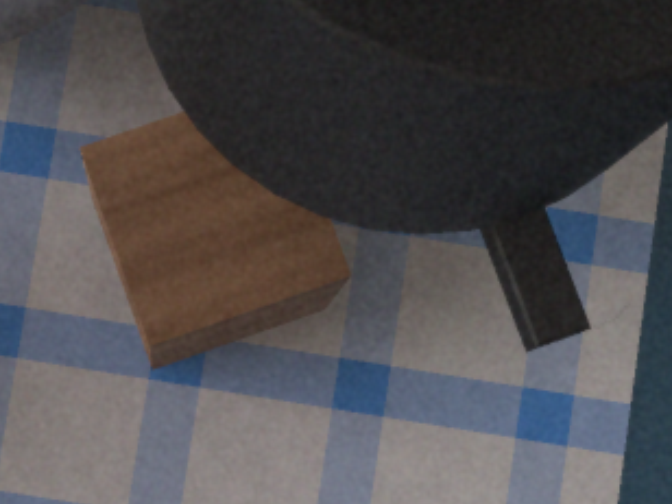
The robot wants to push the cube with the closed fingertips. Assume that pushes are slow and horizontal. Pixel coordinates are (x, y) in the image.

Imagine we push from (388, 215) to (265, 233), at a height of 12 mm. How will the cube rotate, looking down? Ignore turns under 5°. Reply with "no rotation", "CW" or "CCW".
no rotation

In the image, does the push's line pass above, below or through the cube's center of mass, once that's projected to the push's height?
Through it

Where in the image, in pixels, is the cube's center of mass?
(211, 234)

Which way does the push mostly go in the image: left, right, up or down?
left
